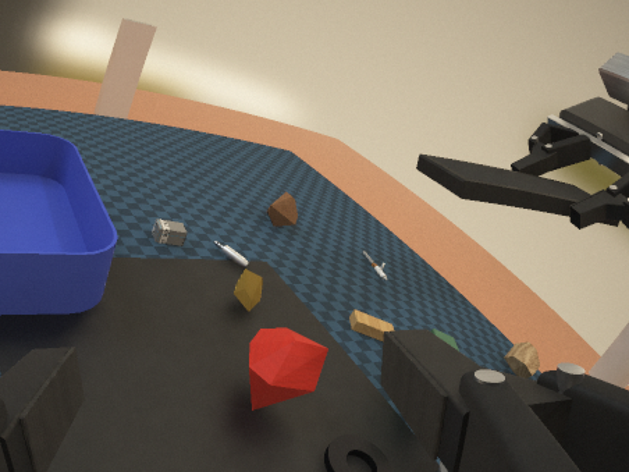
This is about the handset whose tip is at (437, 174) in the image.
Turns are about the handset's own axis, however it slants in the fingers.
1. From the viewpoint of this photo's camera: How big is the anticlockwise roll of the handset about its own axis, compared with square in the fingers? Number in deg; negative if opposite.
+5
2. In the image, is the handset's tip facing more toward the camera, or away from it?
toward
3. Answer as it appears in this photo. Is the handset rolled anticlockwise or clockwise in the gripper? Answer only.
anticlockwise
